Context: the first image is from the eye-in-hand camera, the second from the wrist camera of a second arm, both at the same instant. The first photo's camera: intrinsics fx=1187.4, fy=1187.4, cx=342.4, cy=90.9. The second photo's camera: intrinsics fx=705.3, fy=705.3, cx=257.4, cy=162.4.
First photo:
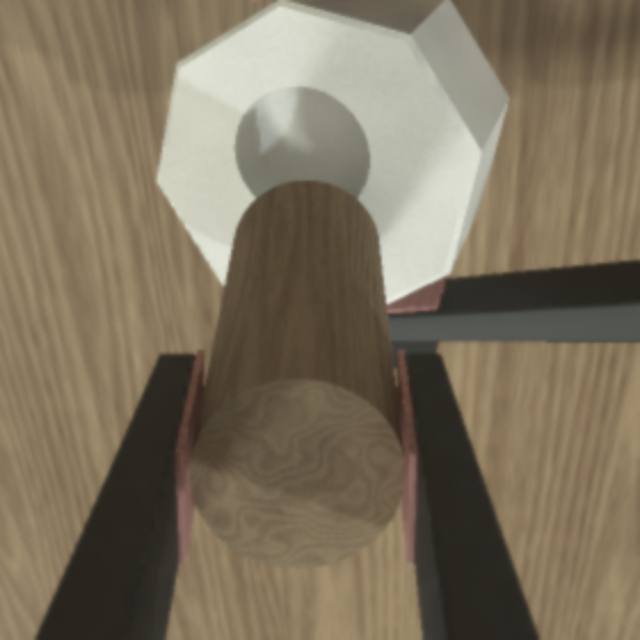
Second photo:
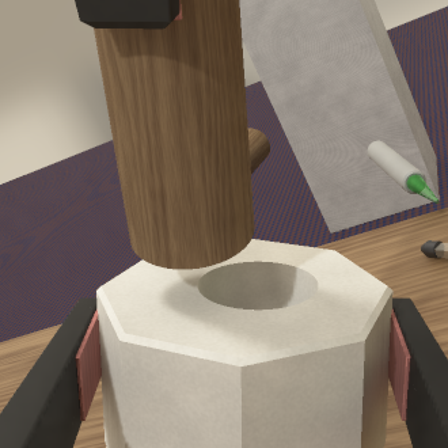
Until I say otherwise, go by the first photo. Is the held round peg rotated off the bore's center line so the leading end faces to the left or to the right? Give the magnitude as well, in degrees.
16 deg left

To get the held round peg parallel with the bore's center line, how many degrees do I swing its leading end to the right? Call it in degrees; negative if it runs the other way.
+16

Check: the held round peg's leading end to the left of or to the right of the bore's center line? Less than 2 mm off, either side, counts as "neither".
Right

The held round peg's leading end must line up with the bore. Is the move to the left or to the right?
Left

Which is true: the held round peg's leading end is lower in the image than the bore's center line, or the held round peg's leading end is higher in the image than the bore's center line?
Lower
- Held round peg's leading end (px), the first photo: (306, 249)
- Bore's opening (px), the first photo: (301, 154)
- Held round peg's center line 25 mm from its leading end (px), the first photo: (304, 309)
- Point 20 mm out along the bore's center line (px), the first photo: (268, 189)
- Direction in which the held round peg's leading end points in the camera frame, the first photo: [-0.01, -0.27, 0.96]
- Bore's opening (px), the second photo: (258, 283)
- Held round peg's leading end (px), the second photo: (192, 231)
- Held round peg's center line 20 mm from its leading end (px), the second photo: (183, 150)
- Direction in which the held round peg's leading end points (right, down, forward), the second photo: [0.05, 0.87, 0.49]
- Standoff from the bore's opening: 13.4 mm
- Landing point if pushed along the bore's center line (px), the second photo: (193, 288)
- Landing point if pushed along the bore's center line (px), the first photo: (326, 223)
